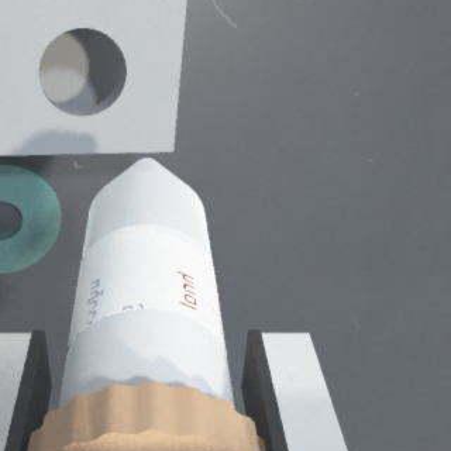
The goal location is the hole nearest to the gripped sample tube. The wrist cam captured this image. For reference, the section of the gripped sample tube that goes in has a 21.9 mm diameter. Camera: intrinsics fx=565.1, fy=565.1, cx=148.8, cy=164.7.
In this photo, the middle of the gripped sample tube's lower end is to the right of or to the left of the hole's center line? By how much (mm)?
Right, 6.9 mm

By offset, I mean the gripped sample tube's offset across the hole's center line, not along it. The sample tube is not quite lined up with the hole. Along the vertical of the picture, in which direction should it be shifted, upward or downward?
Upward

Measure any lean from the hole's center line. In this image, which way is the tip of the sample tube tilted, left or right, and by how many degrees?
Right, 15 degrees

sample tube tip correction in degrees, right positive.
-15

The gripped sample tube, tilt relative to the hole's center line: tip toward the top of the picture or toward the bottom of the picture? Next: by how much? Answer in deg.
Up, 10°

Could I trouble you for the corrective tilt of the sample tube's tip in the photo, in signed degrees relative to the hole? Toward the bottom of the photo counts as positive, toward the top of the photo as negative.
+10°

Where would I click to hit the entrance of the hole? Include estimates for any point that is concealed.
(83, 73)

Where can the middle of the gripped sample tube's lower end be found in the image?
(146, 168)

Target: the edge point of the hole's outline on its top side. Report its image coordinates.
(81, 28)

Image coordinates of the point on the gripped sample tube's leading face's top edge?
(146, 157)

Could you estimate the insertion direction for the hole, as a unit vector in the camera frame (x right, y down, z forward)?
[-0.27, -0.34, 0.90]

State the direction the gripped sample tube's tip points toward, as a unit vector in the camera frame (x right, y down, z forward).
[0.00, -0.50, 0.87]

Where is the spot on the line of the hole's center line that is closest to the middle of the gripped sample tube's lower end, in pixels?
(114, 108)

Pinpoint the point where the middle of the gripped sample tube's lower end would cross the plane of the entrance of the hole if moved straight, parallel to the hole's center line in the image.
(110, 121)
